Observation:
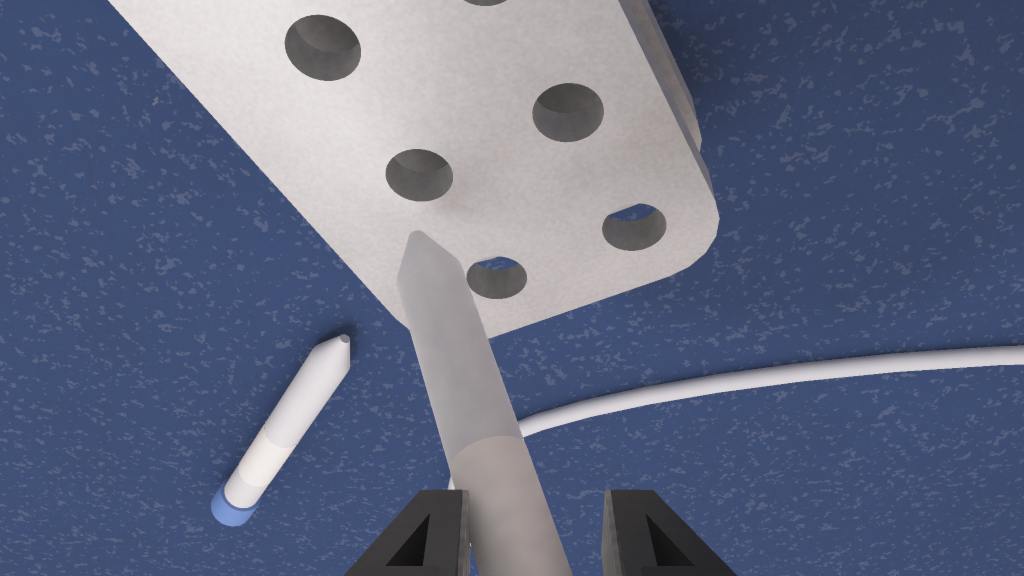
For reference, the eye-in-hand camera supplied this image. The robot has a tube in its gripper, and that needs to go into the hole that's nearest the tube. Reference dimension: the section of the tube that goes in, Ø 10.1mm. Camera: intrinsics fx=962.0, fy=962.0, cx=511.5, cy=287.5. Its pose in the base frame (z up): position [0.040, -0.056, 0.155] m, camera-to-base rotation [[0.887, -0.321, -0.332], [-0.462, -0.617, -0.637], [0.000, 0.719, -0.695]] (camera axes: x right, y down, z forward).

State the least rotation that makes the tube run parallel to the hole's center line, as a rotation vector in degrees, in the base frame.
[-8, -14, 0]

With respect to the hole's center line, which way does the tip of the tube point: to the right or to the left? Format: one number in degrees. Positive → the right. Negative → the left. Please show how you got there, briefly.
Tip at (416, 236)
50 mm back along its center line: (505, 511)
If it were straight, that would be at (387, 523)
The difference has a component of 116.1 px to the right
At about 8.34 px/mm, that's 116.1 / 8.34 = 13.9 mm
Its rear end leans asin(13.9 / 50) = 16° that way, so its tip points to the left
So: -16

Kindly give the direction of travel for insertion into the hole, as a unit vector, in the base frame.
[0.00, 0.00, -1.00]

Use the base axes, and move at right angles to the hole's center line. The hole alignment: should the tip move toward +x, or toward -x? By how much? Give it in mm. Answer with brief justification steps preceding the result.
Move to the right ≈ -0.5 mm, along [0.81, -0.59, 0.00]
Move away from the viewer ≈ -5.7 mm, along [-0.59, -0.81, 0.00]
x: -0.5 × 0.81 + -5.7 × -0.59 = 3.0 mm
So: +x, 3.0 mm

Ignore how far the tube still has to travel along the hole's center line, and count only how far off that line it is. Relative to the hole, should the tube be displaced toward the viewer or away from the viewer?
Toward the viewer

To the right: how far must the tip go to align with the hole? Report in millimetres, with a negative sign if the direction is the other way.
-0.5
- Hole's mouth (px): (419, 176)
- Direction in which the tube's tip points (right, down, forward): [-0.28, -0.70, 0.66]

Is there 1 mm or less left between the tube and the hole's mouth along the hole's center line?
No
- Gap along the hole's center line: 7.7 mm
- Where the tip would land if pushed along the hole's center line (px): (419, 203)
